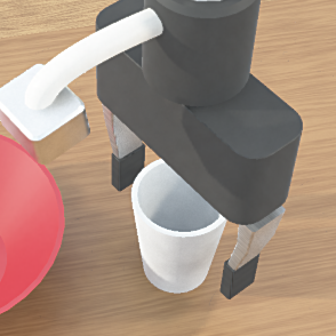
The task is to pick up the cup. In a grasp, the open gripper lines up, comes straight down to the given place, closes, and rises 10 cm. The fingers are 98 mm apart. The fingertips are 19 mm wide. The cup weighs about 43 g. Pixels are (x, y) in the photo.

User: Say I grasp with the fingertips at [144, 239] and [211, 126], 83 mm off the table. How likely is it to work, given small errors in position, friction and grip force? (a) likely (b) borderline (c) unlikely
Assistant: c
